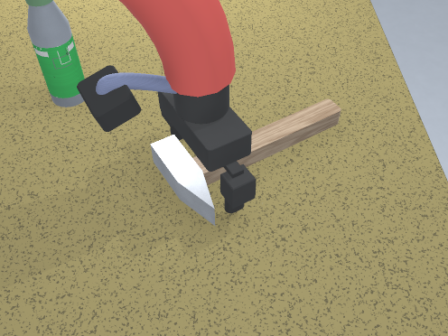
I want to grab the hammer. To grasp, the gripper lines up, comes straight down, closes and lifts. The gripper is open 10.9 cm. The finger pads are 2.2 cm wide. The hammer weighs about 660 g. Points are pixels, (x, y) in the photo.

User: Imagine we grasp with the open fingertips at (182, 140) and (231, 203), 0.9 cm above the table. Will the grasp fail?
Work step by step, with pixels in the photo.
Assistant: Way in: clear.
The fingers overlap it by 1.3 cm from their tips.
Width at the pads: 2.5 cm
Once gripped, the pads press on it head-on.
Weight: about 660 g
Center of mass: (192, 170), 1.6 cm horizontally from the middle of where it's gripped
The pads can hold that.
Answer: No.
